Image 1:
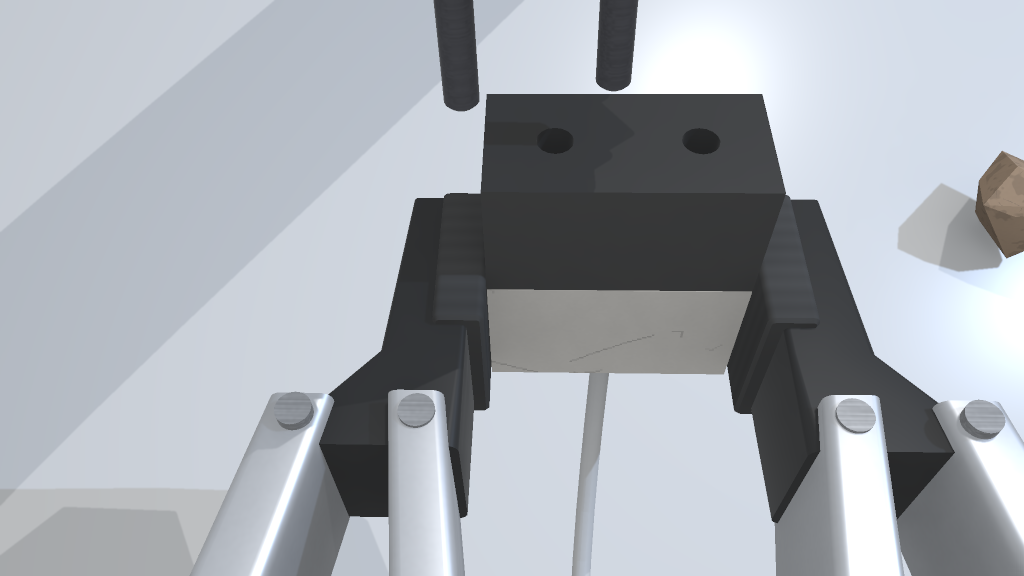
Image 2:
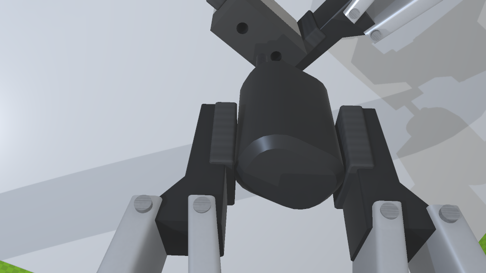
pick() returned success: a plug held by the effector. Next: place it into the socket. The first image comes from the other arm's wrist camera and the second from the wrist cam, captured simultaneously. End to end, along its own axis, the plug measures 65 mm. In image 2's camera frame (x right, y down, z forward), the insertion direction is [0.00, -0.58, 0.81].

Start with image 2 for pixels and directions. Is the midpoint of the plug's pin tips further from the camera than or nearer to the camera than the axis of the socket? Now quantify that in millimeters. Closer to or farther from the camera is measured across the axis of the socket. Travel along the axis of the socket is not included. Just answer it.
further, 9 mm
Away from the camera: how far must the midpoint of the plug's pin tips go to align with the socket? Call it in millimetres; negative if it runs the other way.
-9
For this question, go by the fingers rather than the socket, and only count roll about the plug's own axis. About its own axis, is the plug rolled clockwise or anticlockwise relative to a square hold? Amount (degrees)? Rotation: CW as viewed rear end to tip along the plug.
clockwise, 29°
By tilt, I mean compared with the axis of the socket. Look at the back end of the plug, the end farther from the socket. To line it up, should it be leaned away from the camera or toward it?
Toward it
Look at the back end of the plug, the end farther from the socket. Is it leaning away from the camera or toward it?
Away
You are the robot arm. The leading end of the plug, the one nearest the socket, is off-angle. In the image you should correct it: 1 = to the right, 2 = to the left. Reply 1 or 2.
2
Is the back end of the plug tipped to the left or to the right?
left
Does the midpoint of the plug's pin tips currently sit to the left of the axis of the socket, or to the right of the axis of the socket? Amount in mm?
right, 8 mm
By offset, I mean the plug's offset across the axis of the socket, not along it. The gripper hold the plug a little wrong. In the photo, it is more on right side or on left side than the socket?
Right side
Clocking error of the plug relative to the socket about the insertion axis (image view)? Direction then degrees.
CCW 12 deg
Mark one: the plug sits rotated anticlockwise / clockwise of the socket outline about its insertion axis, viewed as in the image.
anticlockwise
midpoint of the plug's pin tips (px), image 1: (538, 93)
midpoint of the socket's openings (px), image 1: (627, 140)
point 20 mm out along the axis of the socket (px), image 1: (644, 7)
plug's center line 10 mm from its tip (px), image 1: (537, 19)
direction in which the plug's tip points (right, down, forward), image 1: [0.03, 0.67, 0.74]
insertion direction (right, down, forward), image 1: [0.02, 0.61, 0.79]
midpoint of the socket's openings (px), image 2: (259, 42)
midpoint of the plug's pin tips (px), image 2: (281, 67)
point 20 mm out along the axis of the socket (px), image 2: (261, 63)
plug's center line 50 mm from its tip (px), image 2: (287, 147)
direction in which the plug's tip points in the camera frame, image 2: [0.04, -0.64, 0.77]
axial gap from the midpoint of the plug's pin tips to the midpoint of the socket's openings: 8 mm
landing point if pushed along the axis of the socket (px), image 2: (280, 59)
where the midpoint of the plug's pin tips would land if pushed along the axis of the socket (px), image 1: (537, 141)
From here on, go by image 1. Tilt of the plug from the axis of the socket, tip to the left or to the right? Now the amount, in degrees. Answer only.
right, 1°
